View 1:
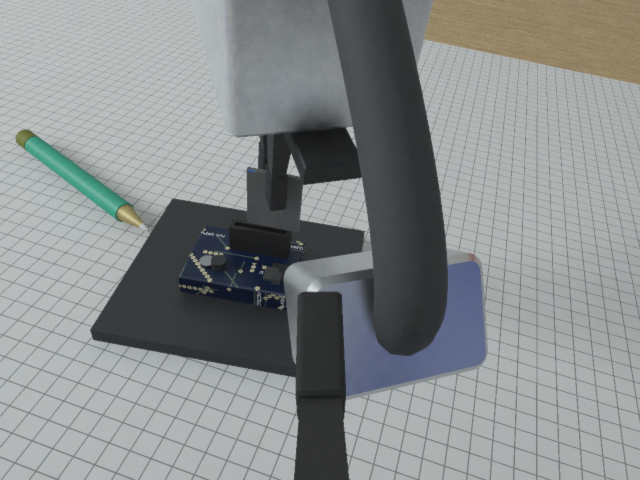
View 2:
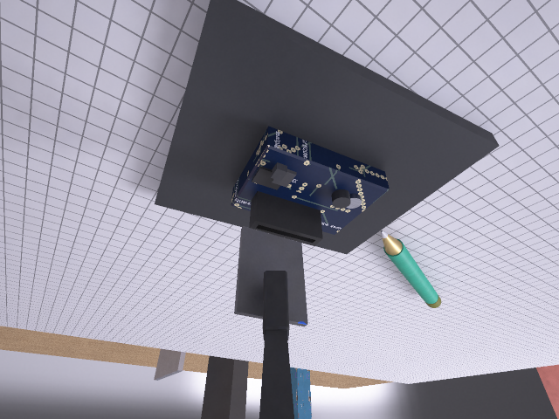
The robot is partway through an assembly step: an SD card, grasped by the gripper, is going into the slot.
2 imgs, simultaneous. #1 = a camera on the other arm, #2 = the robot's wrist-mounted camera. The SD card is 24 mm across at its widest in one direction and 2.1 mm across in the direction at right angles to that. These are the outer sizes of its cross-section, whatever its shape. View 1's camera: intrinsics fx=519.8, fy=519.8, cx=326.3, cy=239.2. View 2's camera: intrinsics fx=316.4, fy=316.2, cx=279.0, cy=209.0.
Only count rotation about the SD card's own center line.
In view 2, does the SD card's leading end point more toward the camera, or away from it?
Away
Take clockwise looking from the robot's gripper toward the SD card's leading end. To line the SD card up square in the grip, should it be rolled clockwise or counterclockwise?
Counterclockwise
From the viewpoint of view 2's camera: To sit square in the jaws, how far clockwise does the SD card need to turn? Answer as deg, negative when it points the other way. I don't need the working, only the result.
-26
